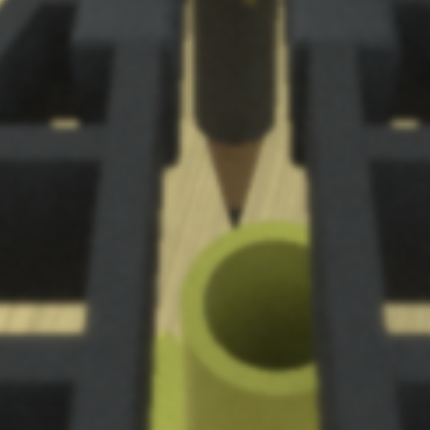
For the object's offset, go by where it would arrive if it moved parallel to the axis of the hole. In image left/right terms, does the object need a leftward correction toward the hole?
No

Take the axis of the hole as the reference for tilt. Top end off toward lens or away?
away

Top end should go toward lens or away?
toward

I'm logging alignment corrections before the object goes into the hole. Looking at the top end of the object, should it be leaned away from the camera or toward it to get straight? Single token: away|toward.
toward

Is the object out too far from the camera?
Yes

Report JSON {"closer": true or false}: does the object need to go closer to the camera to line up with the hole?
{"closer": true}

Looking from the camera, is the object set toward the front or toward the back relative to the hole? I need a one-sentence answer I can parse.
It is set toward the back.
